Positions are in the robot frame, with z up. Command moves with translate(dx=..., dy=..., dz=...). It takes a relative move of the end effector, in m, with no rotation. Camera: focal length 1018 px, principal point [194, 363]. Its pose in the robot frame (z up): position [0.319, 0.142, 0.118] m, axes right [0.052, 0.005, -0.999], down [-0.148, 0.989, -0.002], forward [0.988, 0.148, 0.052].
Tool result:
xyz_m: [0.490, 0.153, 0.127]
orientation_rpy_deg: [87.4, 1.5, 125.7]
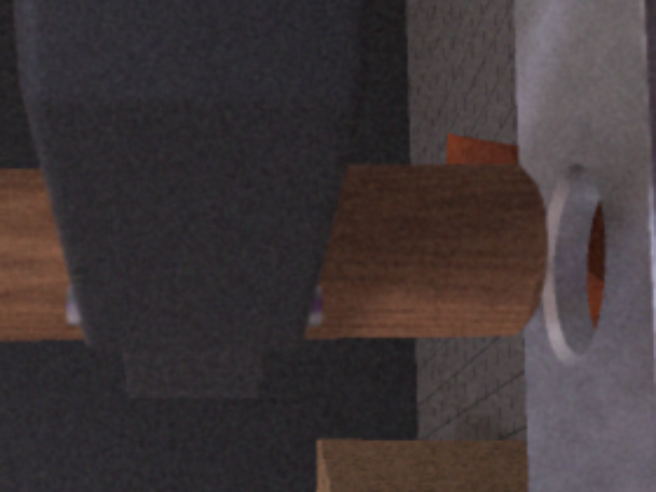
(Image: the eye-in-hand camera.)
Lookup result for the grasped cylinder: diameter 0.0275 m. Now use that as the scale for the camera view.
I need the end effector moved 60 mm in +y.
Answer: translate(dx=0.000, dy=0.060, dz=0.000)
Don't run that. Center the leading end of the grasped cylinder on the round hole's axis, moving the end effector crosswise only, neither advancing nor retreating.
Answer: translate(dx=0.003, dy=0.003, dz=0.000)
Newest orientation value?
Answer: [87.4, 1.5, 125.7]
